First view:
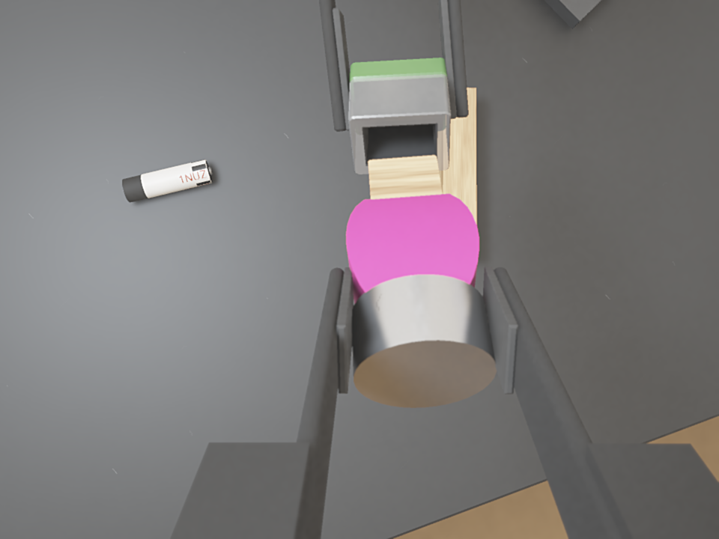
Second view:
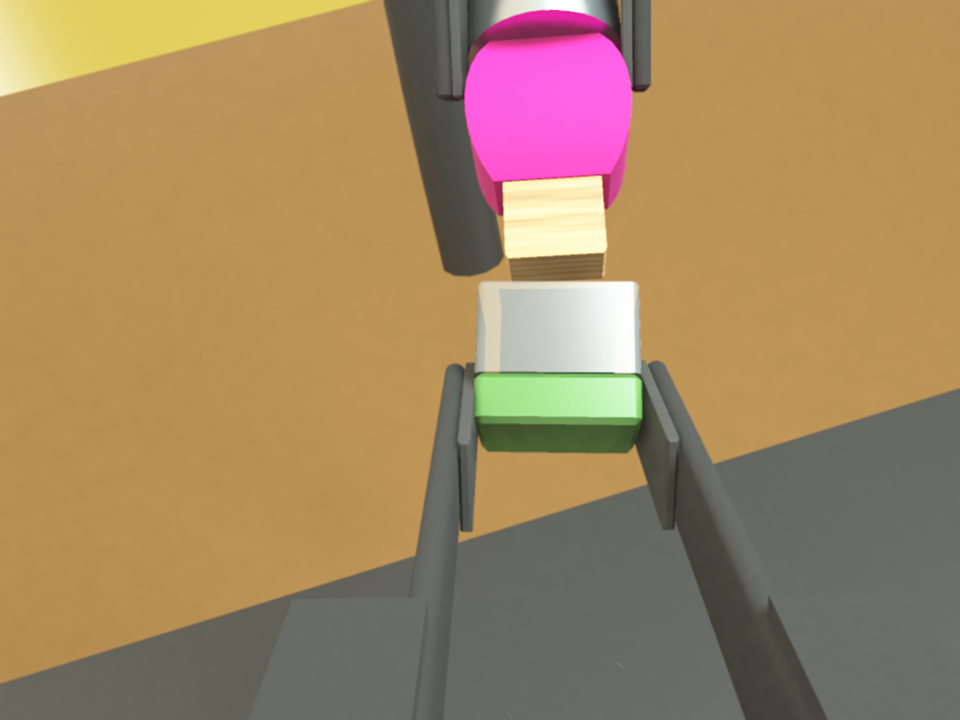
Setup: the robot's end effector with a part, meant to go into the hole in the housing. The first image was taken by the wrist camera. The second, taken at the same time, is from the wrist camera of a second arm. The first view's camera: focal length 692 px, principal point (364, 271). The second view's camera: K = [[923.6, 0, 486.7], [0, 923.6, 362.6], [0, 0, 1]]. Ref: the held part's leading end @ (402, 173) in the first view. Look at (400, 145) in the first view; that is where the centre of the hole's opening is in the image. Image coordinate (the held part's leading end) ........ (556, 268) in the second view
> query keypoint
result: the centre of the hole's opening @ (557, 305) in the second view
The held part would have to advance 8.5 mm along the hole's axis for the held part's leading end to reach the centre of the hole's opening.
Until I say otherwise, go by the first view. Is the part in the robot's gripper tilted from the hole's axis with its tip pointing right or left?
Left

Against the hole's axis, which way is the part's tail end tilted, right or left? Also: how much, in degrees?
3 degrees right

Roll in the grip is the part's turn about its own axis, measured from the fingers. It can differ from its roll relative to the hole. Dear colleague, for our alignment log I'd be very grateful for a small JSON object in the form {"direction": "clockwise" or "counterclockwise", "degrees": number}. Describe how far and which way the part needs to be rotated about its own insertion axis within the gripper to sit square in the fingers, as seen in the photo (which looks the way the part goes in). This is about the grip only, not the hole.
{"direction": "clockwise", "degrees": 2}

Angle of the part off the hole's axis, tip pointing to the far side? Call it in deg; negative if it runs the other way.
0

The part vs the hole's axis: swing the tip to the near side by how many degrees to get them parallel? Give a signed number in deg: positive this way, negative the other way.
0

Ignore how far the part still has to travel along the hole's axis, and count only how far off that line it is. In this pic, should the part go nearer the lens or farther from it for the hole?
Nearer
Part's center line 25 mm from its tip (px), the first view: (410, 242)
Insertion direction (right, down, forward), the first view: [0.01, -0.80, 0.61]
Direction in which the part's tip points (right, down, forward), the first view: [-0.04, -0.79, 0.61]
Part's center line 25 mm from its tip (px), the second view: (550, 152)
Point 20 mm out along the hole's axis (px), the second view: (558, 207)
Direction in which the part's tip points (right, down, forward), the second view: [0.03, 0.95, -0.32]
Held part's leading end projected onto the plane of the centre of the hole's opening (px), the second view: (556, 310)
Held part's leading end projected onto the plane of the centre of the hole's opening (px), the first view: (401, 152)

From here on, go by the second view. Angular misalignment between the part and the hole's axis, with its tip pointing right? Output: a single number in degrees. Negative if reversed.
3

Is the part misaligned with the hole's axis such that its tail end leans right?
No
